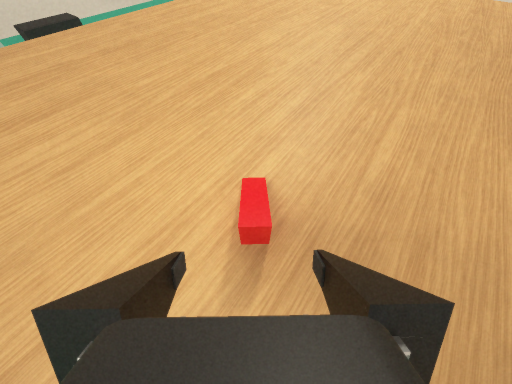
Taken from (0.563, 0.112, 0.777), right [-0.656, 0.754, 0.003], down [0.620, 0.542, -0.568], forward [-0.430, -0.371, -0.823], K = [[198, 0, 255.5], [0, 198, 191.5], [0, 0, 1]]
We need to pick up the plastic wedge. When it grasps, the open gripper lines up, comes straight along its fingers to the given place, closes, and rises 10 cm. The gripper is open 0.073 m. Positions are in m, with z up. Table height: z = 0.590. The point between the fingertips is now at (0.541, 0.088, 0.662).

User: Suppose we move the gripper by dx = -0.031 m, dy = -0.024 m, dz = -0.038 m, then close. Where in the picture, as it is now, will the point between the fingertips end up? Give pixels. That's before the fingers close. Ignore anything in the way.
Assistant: (254, 225)

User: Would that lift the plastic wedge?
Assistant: Yes.

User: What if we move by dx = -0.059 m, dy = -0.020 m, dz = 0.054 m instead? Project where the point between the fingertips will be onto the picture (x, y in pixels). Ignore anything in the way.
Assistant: (295, 115)

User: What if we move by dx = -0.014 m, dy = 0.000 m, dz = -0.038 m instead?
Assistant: (263, 259)

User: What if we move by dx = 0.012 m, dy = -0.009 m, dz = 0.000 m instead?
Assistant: (224, 265)

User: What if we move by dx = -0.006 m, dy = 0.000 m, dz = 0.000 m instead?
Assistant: (256, 252)

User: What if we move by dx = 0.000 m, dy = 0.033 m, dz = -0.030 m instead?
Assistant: (288, 307)

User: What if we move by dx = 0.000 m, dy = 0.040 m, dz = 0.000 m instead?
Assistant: (309, 314)

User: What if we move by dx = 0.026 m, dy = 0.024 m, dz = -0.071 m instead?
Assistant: (252, 333)
